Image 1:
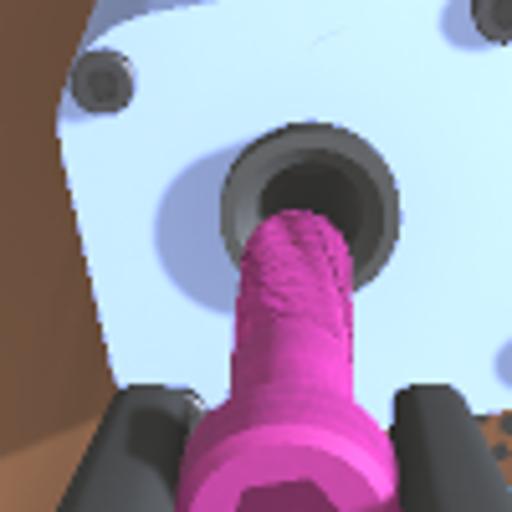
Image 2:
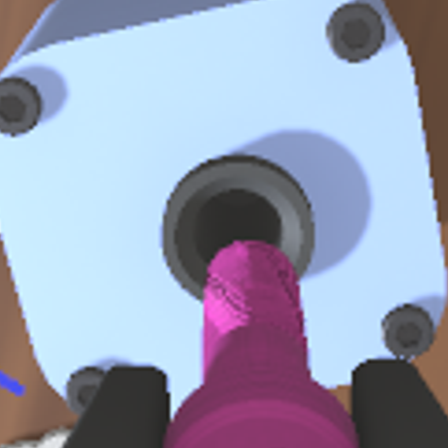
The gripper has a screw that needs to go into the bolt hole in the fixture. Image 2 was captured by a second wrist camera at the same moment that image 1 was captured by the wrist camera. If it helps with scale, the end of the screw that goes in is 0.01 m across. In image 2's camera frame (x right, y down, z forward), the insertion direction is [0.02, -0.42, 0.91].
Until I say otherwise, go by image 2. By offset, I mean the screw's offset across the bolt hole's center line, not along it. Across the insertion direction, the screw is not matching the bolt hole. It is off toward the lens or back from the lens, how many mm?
Back from the lens, 1 mm.
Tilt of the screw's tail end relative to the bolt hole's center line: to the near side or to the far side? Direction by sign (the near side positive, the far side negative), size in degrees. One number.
1
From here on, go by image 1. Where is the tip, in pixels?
[295, 260]
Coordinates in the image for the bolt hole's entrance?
[310, 219]
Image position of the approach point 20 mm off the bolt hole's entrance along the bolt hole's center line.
[312, 292]
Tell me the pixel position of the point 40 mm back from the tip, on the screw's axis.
[289, 457]
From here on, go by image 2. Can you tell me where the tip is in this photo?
[251, 284]
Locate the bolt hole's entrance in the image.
[237, 238]
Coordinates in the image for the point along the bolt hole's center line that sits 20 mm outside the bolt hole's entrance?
[237, 298]
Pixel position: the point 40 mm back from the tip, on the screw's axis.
[259, 437]
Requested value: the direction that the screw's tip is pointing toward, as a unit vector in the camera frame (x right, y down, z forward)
[0.01, -0.41, 0.91]
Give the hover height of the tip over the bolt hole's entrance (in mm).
14 mm
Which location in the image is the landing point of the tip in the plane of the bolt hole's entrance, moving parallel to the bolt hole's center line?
[250, 244]
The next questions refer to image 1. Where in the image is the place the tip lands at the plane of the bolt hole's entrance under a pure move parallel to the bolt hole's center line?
[295, 212]
